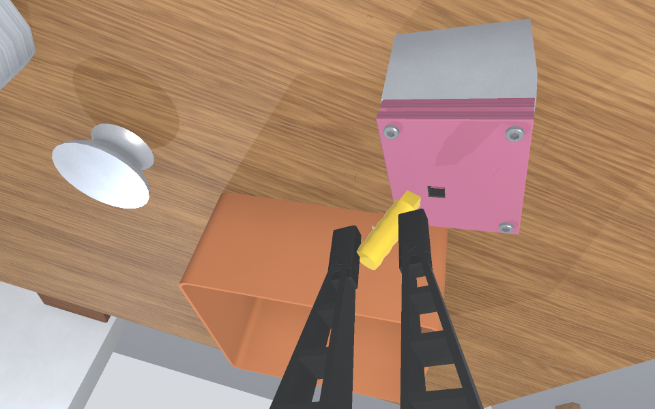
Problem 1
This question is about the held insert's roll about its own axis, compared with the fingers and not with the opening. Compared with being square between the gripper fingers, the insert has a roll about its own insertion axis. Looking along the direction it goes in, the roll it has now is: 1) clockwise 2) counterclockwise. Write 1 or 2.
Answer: 1

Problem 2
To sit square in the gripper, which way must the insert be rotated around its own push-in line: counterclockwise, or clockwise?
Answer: It must be rotated counterclockwise, by 21.6 degrees.

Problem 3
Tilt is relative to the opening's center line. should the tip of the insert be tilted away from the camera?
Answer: yes

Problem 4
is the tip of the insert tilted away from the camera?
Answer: no

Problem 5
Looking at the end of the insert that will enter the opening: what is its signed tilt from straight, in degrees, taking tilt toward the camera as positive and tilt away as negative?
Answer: 6.1°

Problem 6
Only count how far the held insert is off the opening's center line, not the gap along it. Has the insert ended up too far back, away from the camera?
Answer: No

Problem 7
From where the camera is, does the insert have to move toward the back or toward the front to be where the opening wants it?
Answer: back

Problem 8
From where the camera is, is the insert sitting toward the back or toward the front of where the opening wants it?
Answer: front

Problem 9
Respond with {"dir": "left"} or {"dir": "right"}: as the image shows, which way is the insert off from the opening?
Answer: {"dir": "left"}

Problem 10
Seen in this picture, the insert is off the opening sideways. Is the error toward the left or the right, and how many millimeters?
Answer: Toward the left, 8.5 mm

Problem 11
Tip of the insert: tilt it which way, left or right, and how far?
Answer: 20.5° to the left

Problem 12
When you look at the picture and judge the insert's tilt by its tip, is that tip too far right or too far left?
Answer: The tip is too far right.
